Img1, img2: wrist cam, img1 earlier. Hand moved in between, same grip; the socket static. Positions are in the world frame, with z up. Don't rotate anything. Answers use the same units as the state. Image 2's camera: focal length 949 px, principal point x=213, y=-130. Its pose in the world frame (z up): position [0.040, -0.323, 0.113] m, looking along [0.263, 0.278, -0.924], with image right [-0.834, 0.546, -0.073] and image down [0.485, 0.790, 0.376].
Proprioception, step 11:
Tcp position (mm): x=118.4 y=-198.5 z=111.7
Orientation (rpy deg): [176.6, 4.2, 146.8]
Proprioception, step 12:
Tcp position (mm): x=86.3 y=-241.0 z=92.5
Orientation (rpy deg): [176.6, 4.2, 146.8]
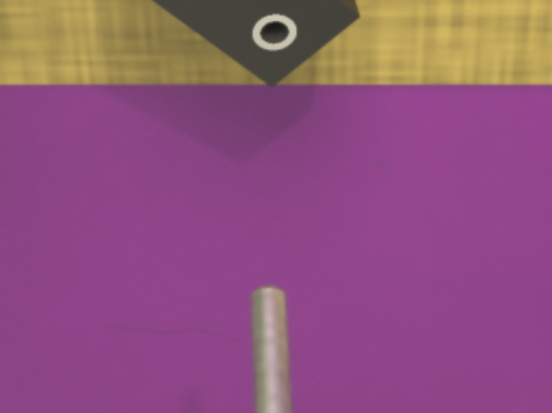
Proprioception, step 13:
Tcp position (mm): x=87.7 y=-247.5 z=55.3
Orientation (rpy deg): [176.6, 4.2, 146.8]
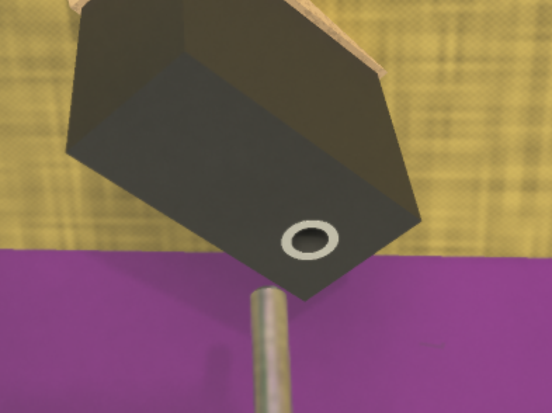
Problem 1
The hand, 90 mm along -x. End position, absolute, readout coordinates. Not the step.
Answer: x=-2.3 y=-247.5 z=55.3

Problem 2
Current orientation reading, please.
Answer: [176.6, 4.2, 146.8]

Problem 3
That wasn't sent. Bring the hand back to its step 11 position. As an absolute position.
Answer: x=118.4 y=-198.5 z=111.7
